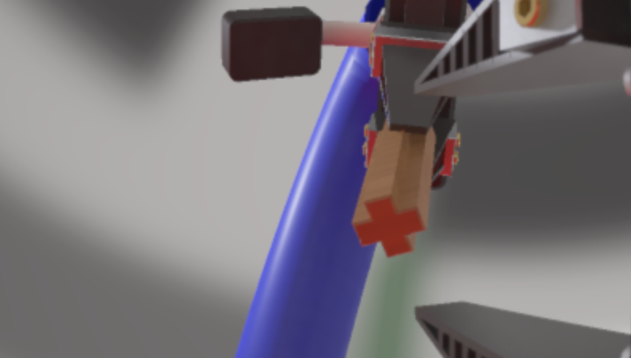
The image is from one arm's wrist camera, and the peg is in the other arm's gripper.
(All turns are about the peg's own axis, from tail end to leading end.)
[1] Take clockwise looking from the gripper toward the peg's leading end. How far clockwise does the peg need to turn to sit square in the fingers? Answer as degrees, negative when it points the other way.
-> -24

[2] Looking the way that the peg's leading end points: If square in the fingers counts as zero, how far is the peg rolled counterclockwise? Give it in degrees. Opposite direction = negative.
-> -24

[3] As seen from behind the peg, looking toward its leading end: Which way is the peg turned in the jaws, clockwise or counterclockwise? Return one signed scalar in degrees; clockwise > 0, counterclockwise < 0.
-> 24

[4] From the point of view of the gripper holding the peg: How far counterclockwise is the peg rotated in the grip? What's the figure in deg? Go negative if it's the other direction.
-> -24
